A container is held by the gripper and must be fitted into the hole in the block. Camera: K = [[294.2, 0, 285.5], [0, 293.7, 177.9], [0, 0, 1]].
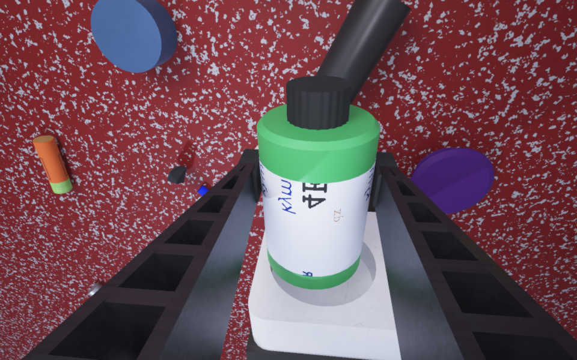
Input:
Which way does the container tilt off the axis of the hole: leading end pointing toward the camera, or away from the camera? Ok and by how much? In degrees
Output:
0°
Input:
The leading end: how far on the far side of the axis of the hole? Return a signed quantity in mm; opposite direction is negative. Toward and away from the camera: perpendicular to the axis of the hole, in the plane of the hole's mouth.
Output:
+1.7
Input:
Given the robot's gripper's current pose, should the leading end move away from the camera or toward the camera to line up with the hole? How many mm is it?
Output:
toward, 1.7 mm
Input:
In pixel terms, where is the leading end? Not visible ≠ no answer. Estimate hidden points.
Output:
(313,253)
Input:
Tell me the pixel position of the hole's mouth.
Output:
(322,259)
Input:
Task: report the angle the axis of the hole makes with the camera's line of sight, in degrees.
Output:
42°
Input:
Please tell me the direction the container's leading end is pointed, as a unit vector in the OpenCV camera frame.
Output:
[0.03, 0.85, 0.53]
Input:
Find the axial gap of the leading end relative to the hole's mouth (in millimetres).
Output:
1.6 mm
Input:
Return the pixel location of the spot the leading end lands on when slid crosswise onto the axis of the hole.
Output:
(322,257)
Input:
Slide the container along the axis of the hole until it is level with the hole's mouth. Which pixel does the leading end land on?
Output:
(313,256)
